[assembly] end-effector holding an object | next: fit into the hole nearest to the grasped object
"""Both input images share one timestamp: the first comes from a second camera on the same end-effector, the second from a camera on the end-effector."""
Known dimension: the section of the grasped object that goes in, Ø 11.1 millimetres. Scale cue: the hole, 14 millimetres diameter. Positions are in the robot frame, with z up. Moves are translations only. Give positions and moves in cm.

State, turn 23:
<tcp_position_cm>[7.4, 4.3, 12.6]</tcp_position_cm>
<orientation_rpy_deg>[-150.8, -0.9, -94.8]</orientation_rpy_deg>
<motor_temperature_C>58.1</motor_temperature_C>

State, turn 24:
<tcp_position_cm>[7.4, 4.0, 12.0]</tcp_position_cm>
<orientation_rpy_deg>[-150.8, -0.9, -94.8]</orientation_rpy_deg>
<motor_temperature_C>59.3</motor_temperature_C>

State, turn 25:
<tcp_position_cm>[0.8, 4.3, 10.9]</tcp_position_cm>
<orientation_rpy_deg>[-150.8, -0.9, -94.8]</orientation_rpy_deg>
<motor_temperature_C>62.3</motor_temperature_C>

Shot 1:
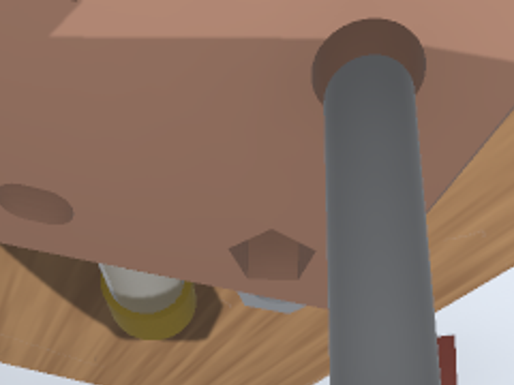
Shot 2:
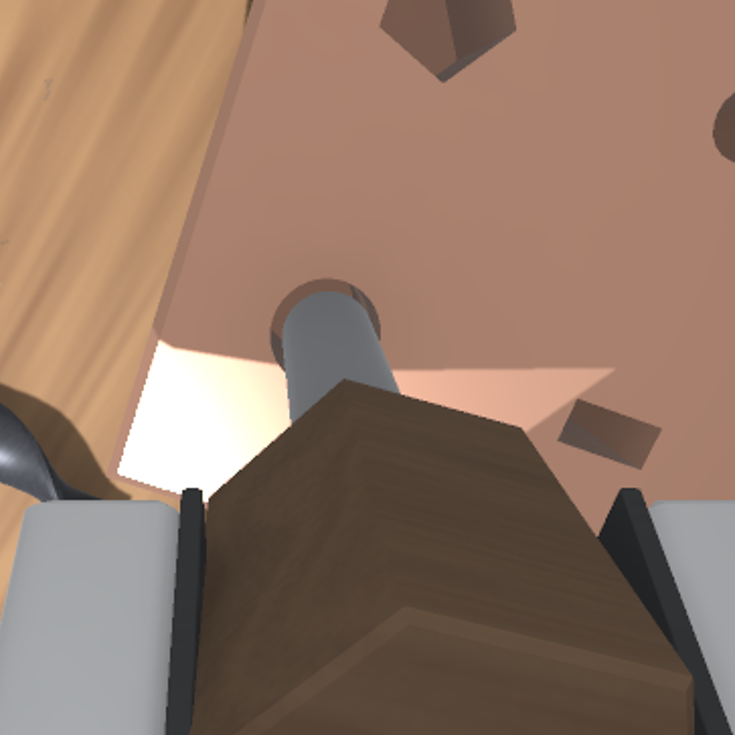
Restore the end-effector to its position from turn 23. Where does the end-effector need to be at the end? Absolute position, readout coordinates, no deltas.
[7.4, 4.3, 12.6]
